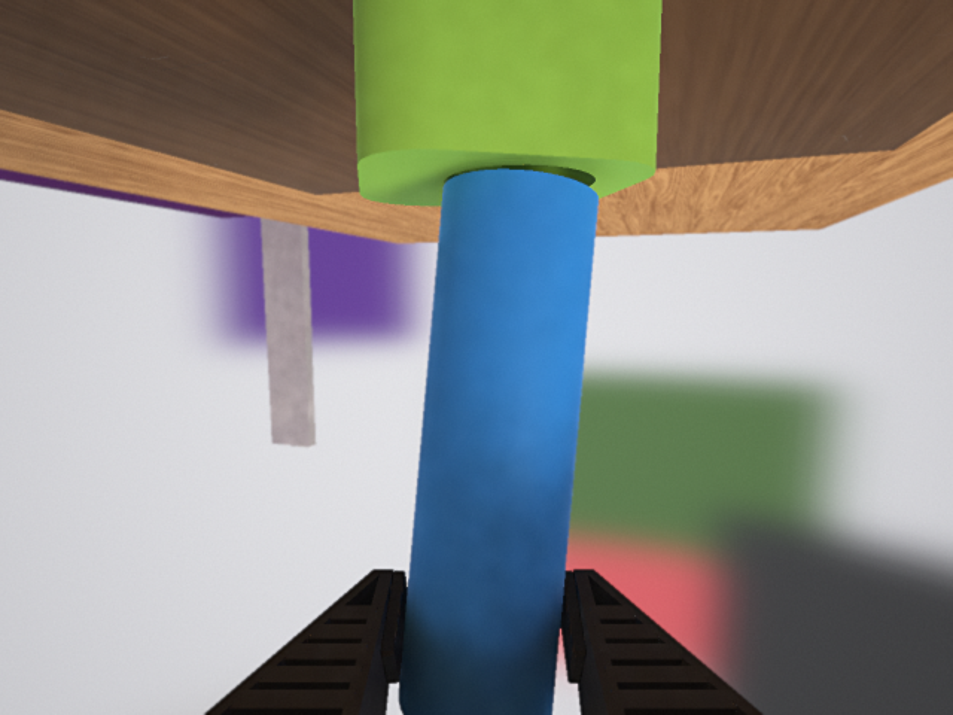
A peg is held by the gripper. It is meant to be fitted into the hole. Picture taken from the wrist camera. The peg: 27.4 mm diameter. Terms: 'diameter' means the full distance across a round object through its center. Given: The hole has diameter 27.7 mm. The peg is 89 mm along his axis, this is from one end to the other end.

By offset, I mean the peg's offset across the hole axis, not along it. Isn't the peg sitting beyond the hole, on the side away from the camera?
No
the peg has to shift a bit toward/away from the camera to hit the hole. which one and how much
away, 4.3 mm
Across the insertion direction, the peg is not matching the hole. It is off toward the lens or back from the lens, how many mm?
Toward the lens, 4.3 mm.
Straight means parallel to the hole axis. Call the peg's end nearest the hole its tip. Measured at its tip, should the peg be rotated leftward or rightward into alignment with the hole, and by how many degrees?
Leftward, 5°
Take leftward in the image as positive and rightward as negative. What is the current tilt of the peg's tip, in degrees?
-5°
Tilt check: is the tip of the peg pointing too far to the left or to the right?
right
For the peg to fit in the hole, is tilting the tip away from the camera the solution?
No
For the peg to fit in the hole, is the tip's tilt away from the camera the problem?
Yes
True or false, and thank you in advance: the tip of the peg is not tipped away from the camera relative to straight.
False
